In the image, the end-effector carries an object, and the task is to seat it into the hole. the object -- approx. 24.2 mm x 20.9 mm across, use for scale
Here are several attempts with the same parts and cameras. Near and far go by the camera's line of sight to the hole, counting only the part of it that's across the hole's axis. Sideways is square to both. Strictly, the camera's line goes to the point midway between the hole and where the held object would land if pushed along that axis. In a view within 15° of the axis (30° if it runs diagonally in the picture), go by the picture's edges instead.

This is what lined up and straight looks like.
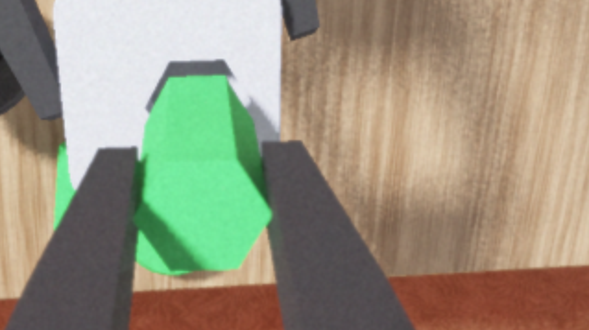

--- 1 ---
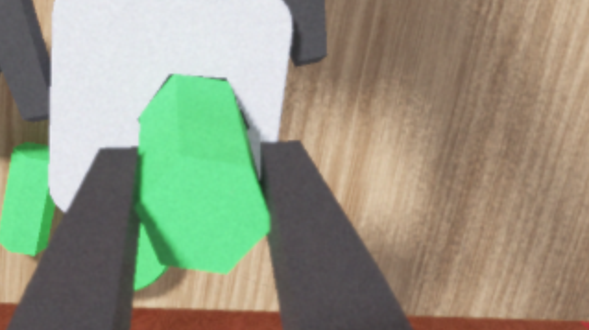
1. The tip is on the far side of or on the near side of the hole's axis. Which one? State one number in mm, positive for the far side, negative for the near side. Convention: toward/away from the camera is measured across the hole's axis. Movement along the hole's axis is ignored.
-0.3

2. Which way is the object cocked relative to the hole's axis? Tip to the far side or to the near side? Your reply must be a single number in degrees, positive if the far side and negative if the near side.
-0.8

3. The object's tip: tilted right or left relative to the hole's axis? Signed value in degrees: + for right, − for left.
0.4

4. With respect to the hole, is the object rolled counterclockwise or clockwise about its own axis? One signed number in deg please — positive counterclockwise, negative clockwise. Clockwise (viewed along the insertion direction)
-5.3

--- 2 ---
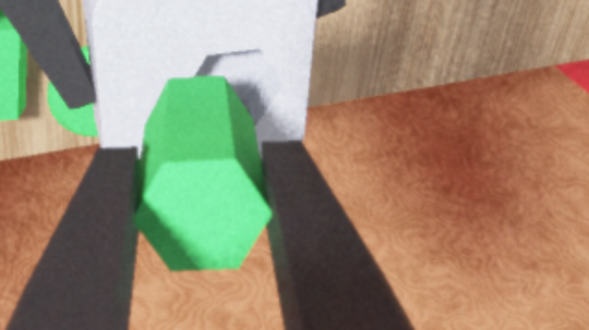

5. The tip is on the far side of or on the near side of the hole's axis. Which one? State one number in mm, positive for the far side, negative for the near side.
-6.4

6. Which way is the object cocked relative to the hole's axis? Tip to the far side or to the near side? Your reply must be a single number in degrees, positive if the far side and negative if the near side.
19.3

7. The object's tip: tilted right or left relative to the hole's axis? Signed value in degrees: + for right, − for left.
5.3

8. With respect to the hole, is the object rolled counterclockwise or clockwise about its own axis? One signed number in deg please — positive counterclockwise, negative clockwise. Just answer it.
0.9

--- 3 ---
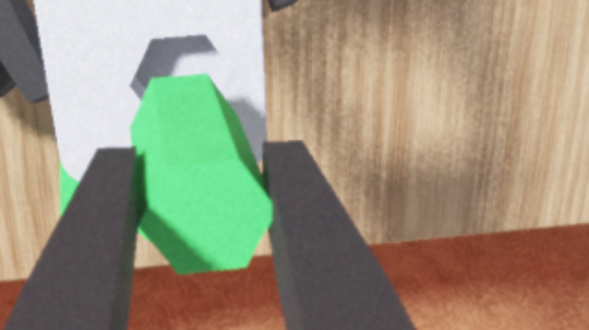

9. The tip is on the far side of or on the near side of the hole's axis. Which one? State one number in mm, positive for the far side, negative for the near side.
4.0

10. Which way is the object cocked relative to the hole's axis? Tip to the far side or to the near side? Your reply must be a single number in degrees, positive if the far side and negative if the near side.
1.1

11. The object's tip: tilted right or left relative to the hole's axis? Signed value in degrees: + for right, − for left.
-5.0

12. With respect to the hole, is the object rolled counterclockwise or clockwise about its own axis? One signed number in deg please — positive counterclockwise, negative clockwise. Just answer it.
0.0

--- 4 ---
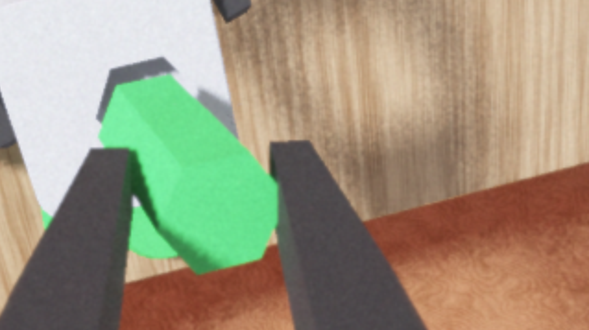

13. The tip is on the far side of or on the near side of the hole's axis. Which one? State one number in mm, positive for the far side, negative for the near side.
-0.2

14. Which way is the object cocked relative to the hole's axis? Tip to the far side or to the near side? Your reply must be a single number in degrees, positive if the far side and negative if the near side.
0.7

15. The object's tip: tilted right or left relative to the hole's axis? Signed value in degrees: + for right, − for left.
-12.3

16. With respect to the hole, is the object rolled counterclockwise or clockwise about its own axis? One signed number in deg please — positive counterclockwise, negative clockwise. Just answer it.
-5.5

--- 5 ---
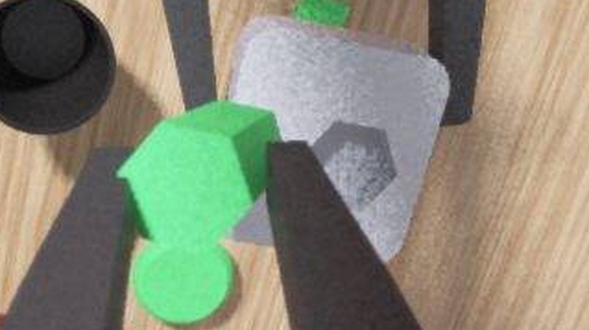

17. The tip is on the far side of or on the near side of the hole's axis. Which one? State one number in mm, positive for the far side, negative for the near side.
-21.1

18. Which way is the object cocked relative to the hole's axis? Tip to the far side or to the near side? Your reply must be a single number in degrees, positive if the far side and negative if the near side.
14.6

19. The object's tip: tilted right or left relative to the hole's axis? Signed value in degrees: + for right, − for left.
9.7

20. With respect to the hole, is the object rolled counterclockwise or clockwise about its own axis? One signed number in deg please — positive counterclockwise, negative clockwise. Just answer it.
1.4
